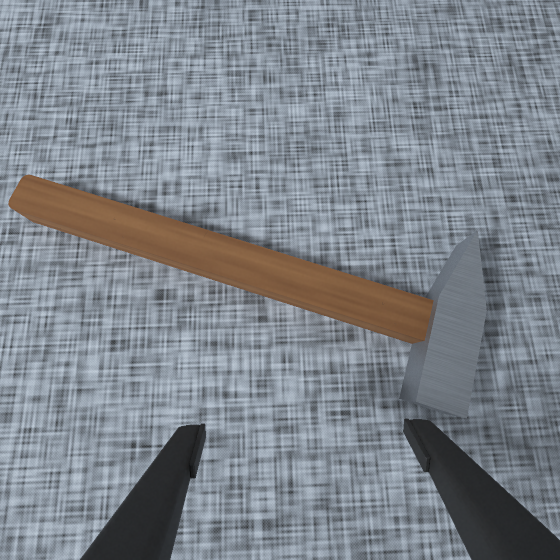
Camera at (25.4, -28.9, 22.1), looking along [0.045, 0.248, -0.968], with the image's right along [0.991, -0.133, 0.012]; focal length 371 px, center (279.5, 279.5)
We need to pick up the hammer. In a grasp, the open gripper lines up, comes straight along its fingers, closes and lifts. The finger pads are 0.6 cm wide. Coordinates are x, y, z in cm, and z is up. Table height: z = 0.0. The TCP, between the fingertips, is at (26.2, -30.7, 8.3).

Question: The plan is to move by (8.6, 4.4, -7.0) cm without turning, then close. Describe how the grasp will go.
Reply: A finger hits the hammer on the way in.

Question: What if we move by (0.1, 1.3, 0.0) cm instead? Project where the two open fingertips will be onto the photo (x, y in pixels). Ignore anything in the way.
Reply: (205, 389) and (398, 385)

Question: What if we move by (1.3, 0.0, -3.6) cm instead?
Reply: (249, 413) and (404, 410)

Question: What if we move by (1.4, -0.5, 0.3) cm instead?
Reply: (247, 442) and (450, 436)

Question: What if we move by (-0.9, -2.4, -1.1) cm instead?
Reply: (193, 498) and (384, 493)
